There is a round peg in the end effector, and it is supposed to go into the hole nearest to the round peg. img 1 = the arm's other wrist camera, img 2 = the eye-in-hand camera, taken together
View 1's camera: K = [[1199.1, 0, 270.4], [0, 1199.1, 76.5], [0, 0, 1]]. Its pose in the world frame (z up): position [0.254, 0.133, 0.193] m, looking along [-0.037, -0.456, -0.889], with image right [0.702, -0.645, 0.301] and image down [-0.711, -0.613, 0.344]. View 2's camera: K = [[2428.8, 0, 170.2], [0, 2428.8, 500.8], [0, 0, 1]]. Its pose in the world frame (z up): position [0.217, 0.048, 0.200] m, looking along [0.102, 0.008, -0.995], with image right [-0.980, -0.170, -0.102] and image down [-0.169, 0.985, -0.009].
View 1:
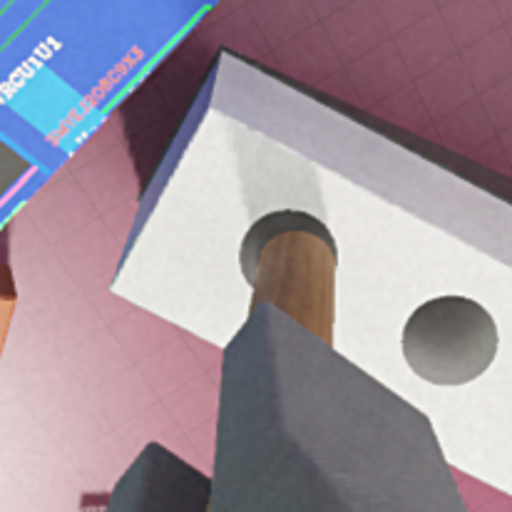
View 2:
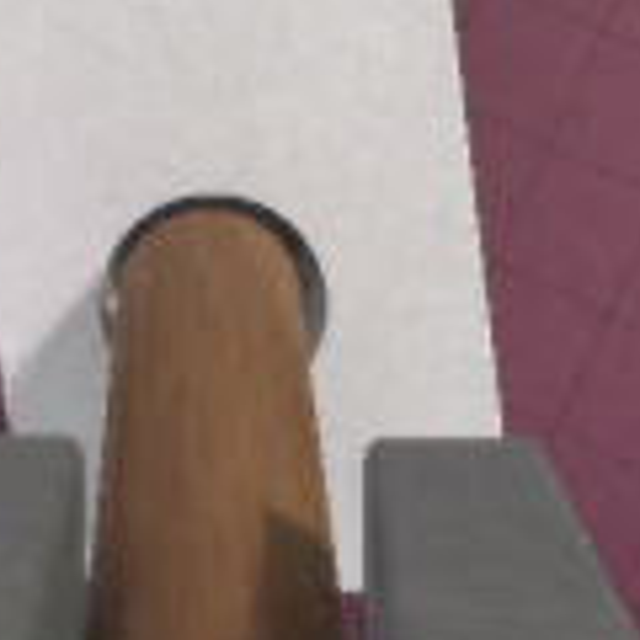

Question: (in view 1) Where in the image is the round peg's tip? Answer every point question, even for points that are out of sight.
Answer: [297, 264]

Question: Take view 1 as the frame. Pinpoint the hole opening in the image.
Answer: [288, 257]

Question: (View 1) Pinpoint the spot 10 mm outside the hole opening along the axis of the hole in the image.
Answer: [289, 282]

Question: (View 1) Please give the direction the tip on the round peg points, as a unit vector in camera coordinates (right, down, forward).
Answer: [0.06, -0.20, 0.98]

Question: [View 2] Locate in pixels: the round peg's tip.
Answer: [208, 291]

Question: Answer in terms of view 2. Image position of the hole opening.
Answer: [213, 306]

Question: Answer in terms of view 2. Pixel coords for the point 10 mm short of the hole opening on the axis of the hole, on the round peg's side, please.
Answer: [207, 350]

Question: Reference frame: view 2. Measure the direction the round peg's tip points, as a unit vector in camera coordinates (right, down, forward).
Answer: [0.01, -0.37, 0.93]

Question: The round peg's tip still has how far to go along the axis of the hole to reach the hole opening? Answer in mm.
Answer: 1.4 mm

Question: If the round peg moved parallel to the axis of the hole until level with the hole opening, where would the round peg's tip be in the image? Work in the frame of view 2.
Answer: [209, 285]

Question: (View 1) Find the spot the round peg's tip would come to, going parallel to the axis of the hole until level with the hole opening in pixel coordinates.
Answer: [296, 261]

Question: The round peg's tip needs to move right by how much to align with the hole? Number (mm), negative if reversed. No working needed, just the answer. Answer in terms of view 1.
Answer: -1.2

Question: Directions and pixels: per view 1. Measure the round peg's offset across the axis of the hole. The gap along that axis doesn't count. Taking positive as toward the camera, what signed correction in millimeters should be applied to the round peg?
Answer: +0.7 mm

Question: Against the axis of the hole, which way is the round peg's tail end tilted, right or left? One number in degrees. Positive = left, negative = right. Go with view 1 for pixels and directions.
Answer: 4

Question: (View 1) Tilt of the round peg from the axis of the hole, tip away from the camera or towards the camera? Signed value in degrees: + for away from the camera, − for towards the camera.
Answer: 0
